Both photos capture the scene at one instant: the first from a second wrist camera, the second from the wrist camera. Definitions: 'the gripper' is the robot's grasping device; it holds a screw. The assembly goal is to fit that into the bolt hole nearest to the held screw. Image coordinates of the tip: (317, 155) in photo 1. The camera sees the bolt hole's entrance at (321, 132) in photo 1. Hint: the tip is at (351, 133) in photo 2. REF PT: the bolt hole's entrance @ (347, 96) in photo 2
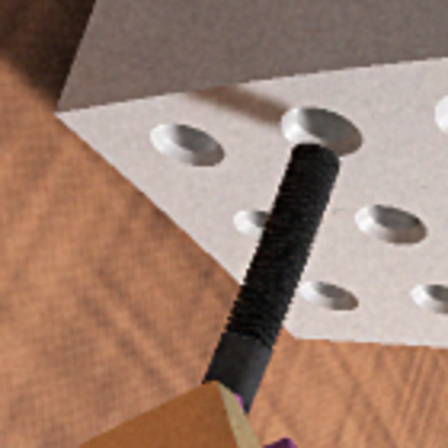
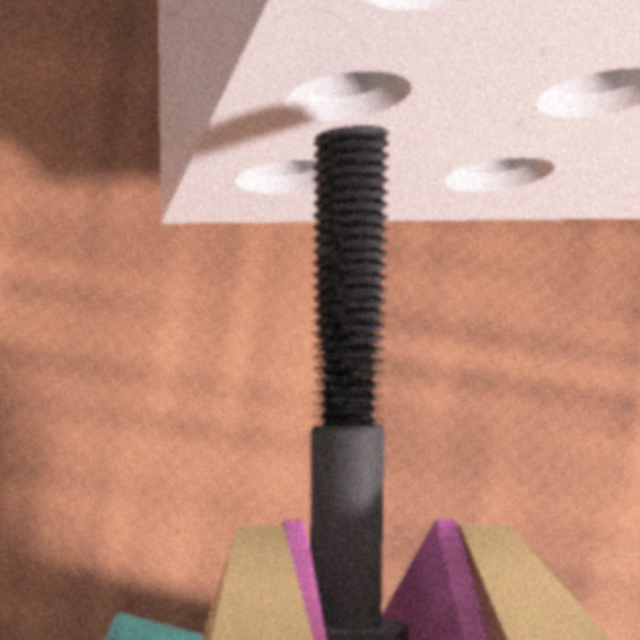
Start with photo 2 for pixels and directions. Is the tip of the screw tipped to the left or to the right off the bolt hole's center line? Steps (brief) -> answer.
Tip at (351, 133)
30 mm back along its center line: (346, 505)
If it were straight, that would be at (357, 505)
The difference has a component of 11.6 px to the left
At about 12.95 px/mm, that's 11.6 / 12.95 = 0.9 mm
Its back end leans asin(0.9 / 30) = 2° that way, so its tip points to the right
Answer: right
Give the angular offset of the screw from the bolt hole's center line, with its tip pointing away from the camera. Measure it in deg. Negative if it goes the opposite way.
-7
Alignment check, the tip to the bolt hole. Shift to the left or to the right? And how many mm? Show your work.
Tip at (351, 133), bolt hole at (347, 96)
Gap along the axis ≈ 3.1 mm
Pushed straight in, it lands at (350, 96)
Its miss has a component of 2.6 px to the right
Scale that way ≈ 13.14 px/mm
Offset = 2.6 / 13.14 = 0.2 mm
Answer: left, 0.2 mm
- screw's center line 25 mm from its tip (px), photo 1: (241, 356)
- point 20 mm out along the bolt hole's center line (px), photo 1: (282, 288)
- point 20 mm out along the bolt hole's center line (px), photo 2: (352, 342)
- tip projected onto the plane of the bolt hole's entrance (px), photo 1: (322, 133)
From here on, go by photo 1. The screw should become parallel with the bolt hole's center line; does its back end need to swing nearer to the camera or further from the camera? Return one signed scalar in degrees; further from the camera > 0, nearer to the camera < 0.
-4
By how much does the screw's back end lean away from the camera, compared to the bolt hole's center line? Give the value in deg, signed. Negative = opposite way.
+4
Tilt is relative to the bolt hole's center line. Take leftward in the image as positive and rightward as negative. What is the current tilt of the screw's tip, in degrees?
-6°
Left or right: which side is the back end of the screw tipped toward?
Left
